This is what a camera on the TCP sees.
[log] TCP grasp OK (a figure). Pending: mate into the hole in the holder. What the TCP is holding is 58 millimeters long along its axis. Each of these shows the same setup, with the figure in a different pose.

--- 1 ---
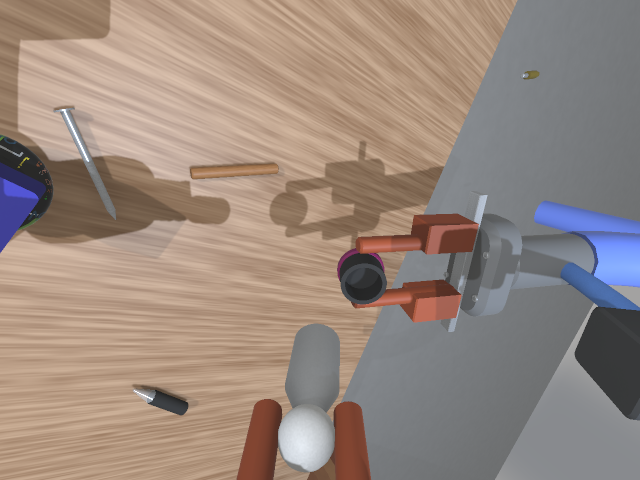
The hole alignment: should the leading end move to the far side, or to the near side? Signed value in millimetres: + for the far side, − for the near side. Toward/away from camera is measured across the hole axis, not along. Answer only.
+3.6

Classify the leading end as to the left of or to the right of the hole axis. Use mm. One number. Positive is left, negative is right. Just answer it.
+28.0
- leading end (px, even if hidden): [317, 342]
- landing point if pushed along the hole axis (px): [319, 283]
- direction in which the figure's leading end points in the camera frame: [0.06, -0.36, 0.93]

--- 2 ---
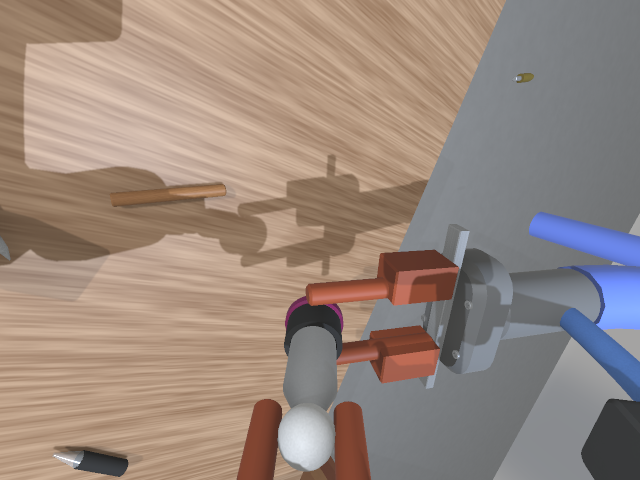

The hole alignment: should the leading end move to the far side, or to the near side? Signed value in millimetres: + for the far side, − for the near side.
+7.2

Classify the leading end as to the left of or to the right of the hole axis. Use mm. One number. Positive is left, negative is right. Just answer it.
0.0

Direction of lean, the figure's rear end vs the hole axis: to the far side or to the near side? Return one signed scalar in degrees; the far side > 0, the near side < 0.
-2
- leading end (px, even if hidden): [313, 345]
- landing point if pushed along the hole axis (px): [313, 334]
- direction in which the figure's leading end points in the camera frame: [0.03, -0.31, 0.95]

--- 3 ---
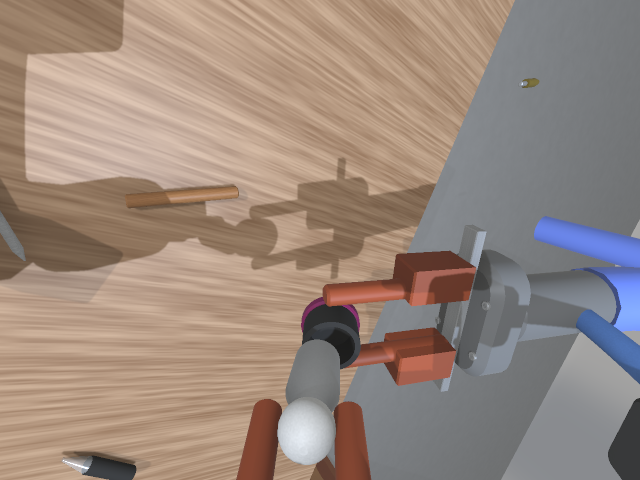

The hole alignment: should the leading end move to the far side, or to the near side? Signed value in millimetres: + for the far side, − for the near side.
-1.4

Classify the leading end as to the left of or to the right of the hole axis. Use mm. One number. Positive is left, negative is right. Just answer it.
+6.8

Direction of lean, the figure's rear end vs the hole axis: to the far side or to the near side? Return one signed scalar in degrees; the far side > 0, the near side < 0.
-14
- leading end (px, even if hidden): [317, 360]
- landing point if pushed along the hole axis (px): [317, 349]
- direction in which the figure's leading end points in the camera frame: [0.07, -0.10, 0.99]

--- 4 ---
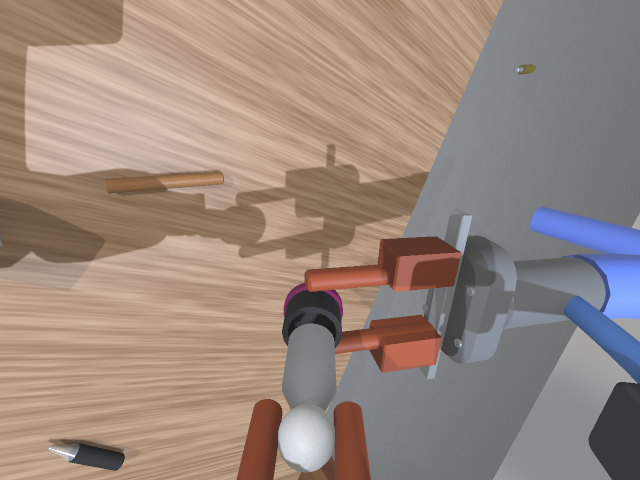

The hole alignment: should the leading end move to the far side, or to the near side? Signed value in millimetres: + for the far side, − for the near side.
0.0

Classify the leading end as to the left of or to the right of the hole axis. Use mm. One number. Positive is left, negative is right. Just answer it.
0.0

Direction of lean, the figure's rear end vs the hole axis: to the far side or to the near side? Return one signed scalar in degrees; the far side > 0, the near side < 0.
0
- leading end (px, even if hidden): [311, 342]
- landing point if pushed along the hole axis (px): [312, 332]
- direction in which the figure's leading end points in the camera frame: [0.01, -0.36, 0.93]

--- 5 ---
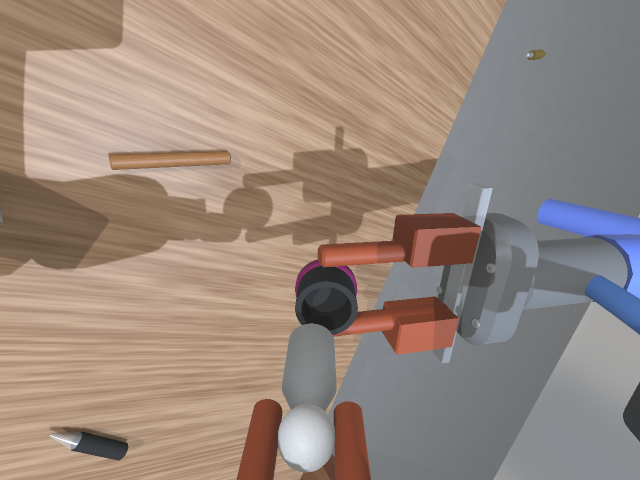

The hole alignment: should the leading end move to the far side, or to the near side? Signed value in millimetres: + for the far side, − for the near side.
-14.7

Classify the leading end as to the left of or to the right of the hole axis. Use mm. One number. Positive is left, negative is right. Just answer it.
+6.7

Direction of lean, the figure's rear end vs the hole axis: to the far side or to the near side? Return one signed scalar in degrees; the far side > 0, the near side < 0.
0
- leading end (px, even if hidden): [311, 342]
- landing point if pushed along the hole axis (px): [312, 334]
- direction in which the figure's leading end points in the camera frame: [0.01, -0.36, 0.93]

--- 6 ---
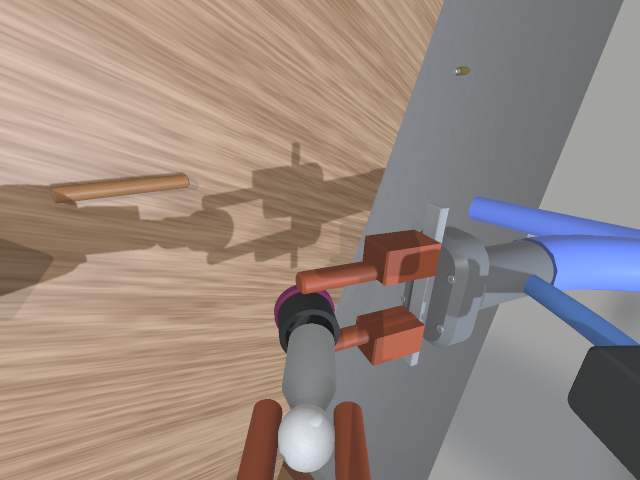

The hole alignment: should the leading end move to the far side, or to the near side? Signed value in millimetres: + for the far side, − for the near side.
-0.4

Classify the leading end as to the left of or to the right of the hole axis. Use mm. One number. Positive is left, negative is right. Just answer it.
0.0

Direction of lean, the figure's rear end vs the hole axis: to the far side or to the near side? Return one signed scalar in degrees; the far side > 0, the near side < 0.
-2
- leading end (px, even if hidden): [311, 342]
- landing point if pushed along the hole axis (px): [310, 336]
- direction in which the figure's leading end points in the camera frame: [0.01, -0.36, 0.93]

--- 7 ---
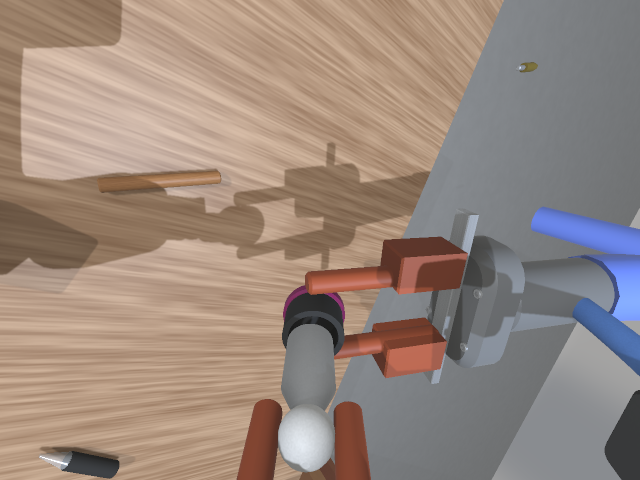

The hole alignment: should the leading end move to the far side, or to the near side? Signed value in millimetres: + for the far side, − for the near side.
-2.1

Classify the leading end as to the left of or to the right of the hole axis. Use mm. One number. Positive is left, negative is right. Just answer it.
+1.3

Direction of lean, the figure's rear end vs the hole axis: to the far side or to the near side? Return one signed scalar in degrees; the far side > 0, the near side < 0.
0
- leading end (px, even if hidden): [310, 342]
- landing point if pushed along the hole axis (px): [310, 341]
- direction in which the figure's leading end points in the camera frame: [0.00, -0.35, 0.94]

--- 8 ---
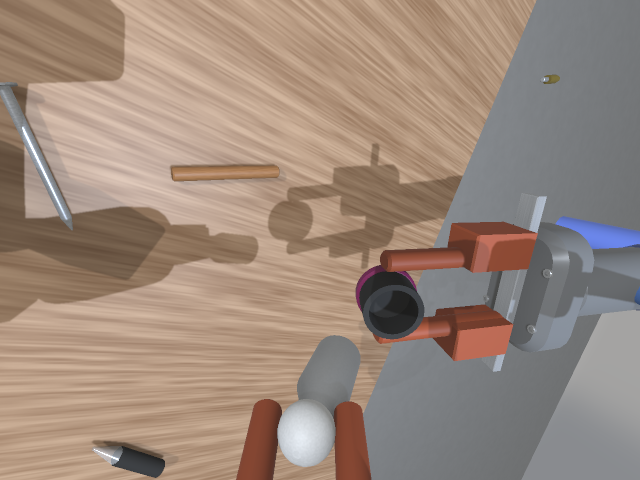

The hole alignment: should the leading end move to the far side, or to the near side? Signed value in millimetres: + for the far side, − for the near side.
-11.2

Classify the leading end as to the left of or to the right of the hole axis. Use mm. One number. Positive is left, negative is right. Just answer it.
+30.5

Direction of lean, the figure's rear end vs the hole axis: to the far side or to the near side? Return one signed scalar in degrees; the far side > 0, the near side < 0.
-10
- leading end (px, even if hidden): [338, 355]
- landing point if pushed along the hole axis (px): [337, 344]
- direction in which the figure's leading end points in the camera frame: [0.27, -0.18, 0.95]
